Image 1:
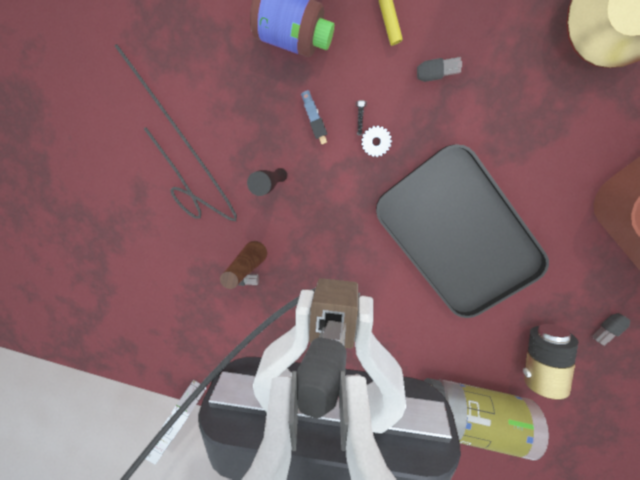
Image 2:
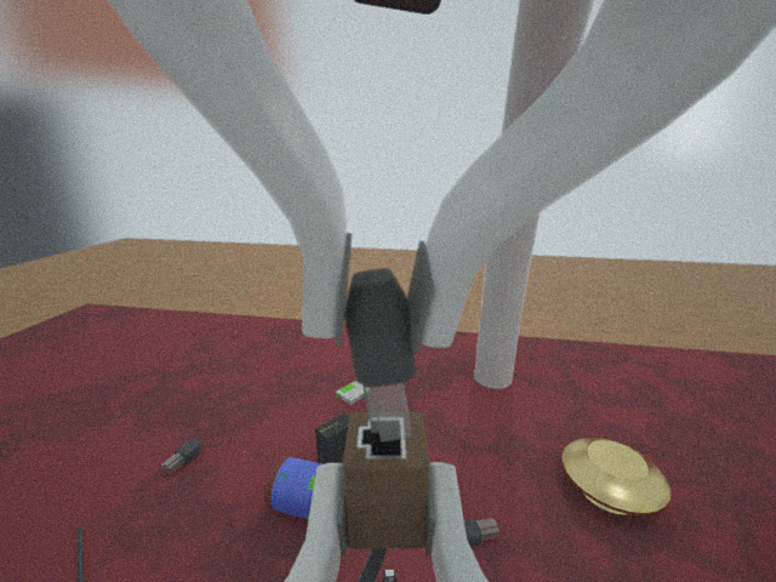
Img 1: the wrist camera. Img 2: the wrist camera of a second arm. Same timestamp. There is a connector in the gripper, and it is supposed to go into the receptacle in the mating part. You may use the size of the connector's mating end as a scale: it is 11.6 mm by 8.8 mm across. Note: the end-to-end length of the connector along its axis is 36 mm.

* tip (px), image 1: (336, 334)
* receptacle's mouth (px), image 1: (332, 326)
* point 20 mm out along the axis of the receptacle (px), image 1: (328, 358)
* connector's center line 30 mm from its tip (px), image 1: (316, 388)
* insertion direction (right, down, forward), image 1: [0.12, -0.29, 0.95]
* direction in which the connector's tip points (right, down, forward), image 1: [0.25, -0.26, 0.93]
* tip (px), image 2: (395, 423)
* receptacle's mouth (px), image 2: (386, 436)
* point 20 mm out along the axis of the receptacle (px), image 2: (386, 363)
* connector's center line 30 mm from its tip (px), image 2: (375, 303)
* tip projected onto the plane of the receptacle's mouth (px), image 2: (394, 439)
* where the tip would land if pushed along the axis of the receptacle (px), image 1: (337, 328)

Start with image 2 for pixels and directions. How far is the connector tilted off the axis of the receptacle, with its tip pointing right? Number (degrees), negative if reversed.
8

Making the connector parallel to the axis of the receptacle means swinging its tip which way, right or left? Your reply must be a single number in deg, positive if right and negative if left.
-8

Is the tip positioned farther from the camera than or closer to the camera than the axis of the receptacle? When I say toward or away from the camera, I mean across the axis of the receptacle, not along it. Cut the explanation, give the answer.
closer

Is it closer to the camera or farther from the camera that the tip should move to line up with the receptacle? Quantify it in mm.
farther, 0.7 mm

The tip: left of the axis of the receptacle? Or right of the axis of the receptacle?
right

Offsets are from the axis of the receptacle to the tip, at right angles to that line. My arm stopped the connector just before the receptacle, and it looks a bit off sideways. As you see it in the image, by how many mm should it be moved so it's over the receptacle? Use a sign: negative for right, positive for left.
+2.1 mm

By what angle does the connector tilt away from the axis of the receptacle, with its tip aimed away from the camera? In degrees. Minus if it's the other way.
-1

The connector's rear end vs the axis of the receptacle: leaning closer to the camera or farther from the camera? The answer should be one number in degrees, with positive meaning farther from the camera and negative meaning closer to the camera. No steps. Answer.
1
